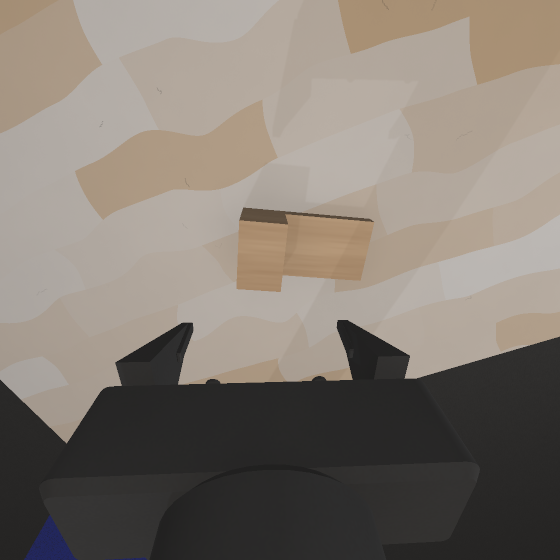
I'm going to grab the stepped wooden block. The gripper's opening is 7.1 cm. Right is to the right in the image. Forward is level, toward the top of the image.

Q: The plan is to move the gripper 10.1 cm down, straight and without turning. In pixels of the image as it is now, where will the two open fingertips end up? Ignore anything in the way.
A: (220, 254) and (309, 253)

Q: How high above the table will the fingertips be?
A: 0.5 cm

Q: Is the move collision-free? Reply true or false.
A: false
